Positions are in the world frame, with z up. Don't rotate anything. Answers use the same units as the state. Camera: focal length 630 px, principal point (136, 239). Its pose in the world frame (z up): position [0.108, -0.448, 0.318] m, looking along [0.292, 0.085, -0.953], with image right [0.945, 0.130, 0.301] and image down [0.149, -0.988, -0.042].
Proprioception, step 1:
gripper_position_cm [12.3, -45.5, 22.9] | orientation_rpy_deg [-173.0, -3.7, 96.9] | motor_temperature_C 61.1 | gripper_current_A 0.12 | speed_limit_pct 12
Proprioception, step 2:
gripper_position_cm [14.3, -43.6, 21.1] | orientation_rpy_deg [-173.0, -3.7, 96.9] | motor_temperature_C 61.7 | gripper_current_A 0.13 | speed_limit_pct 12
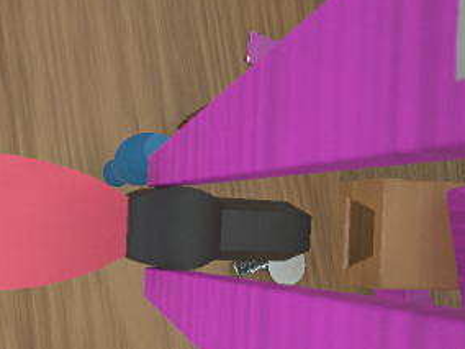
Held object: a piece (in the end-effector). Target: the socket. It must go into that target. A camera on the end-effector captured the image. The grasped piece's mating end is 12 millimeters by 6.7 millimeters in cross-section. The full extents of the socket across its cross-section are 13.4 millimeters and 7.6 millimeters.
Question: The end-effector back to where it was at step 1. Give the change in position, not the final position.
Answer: [-2.0, -1.9, 1.8]
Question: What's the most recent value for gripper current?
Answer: 0.13 A
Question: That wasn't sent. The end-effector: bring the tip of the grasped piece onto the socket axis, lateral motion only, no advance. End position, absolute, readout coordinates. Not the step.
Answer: [14.3, -43.6, 21.7]
